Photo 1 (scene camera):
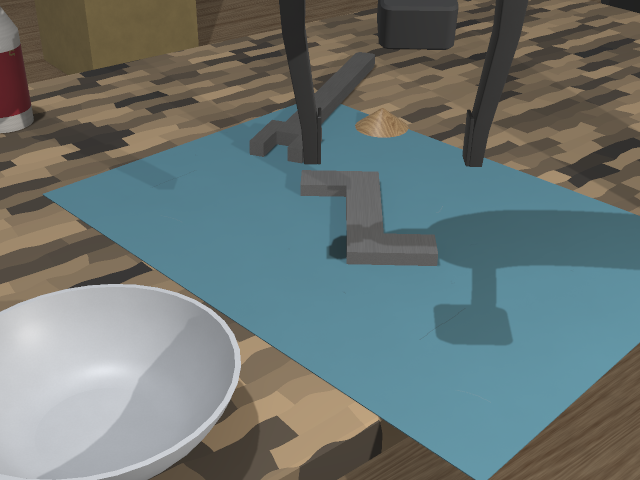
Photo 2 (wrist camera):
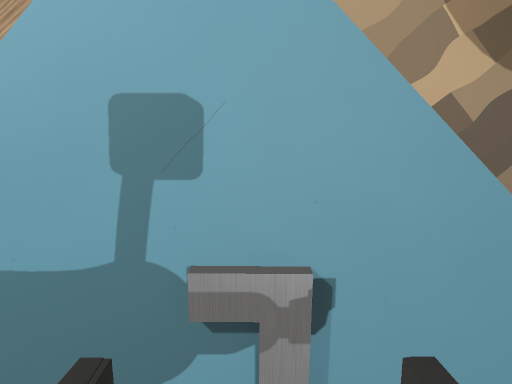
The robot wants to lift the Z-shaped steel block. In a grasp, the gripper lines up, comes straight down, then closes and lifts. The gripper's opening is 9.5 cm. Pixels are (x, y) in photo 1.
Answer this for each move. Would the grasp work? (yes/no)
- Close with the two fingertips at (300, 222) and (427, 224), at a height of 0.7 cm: yes
